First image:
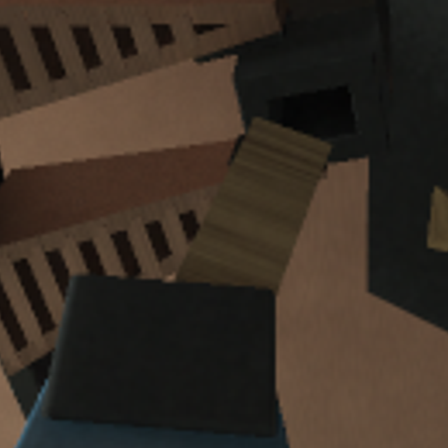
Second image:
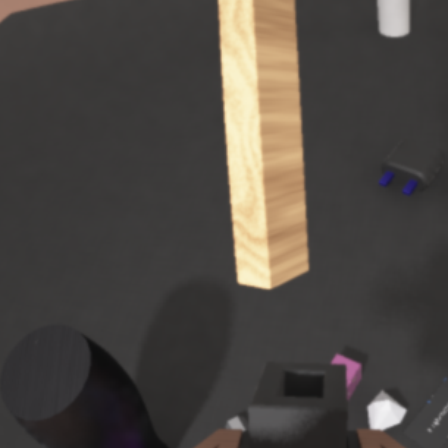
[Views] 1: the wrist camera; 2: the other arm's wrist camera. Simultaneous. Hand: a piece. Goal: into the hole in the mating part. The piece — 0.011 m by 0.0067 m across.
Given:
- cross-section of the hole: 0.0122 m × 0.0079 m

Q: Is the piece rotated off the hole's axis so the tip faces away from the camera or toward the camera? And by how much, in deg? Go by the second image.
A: Away, 6°
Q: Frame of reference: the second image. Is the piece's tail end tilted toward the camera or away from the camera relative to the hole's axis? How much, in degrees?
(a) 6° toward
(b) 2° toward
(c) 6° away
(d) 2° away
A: a
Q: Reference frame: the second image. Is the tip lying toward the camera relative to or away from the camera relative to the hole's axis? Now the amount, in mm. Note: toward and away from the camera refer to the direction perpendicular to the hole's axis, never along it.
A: Toward, 1.4 mm
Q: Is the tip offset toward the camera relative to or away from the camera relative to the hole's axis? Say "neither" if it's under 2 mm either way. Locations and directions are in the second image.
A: neither
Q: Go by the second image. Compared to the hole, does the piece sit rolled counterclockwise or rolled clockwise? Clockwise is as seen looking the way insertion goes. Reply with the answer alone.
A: Clockwise
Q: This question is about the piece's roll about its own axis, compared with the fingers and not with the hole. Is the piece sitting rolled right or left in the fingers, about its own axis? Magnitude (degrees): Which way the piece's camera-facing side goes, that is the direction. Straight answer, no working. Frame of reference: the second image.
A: Left, 13°
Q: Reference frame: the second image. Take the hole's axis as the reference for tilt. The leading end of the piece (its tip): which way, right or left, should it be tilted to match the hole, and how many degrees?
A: Left, 3°
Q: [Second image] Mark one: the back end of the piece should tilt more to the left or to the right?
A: right
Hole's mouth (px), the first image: (312, 117)
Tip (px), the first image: (285, 151)
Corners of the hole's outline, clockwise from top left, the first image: (266, 100), (348, 85), (358, 133), (277, 148)
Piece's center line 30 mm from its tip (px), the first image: (239, 257)
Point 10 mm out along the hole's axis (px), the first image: (309, 146)
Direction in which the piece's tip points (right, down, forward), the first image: [0.30, -0.53, 0.79]
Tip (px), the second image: (274, 276)
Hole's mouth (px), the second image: (302, 382)
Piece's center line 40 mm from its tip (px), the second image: (259, 37)
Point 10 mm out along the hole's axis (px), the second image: (302, 331)
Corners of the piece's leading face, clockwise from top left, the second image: (238, 282), (277, 265), (308, 270), (270, 288)
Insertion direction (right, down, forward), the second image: [-0.01, 0.99, 0.16]
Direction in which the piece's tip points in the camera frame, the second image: [0.05, 0.96, 0.26]
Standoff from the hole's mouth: 20.4 mm
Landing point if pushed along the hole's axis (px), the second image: (275, 385)
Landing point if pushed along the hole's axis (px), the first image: (293, 90)
